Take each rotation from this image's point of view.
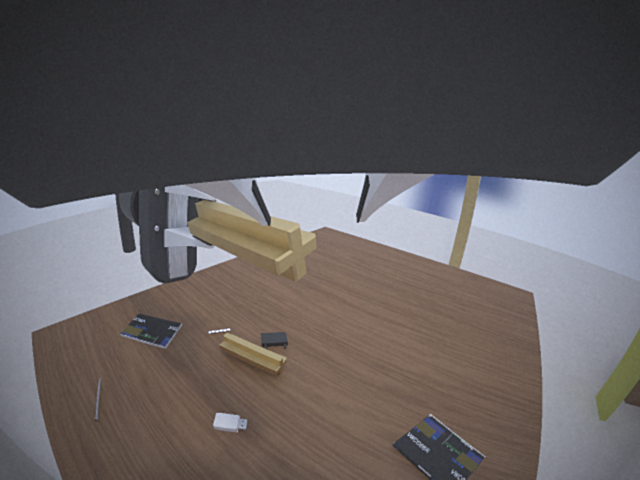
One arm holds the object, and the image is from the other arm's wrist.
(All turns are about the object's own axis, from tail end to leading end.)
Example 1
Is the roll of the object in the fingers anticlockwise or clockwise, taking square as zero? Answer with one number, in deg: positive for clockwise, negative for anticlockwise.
-19
